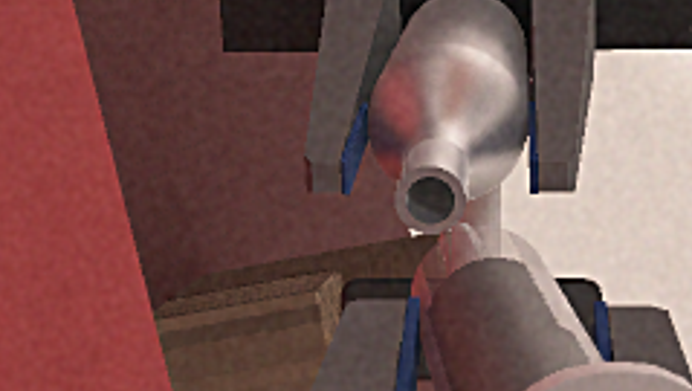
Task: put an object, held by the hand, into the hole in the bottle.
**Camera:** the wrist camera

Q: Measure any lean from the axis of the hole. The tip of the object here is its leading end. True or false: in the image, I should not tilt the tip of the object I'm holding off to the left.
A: True
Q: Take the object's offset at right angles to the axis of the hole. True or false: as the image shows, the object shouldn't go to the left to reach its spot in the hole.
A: False
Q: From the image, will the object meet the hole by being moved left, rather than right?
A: Yes
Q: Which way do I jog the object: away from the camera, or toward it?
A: away
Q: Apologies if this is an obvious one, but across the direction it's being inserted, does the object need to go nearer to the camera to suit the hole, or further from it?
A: further
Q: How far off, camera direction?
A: 3.9 mm too close to the camera.
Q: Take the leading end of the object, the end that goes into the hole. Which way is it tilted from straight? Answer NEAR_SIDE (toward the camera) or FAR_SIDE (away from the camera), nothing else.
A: FAR_SIDE
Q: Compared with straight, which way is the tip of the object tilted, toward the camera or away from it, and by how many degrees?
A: Away from the camera, 2°
